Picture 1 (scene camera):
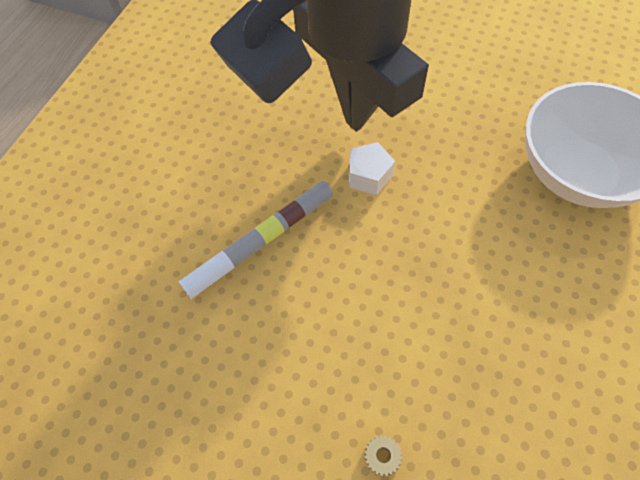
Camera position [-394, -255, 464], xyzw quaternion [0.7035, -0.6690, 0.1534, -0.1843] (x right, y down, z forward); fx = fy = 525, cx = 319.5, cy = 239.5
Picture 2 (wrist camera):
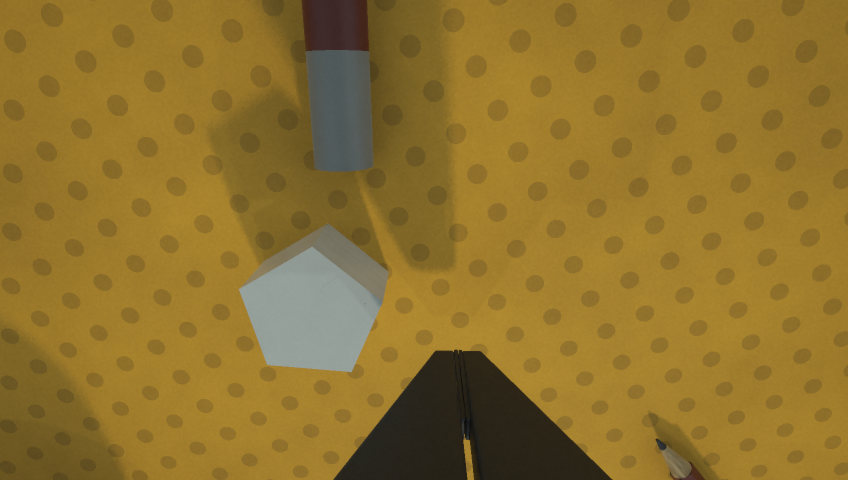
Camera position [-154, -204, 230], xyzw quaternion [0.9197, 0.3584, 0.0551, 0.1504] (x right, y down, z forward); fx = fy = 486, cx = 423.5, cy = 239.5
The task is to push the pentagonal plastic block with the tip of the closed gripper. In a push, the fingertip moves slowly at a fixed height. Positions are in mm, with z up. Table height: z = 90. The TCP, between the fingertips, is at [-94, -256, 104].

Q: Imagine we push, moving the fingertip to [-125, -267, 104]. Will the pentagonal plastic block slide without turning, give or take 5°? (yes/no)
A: yes
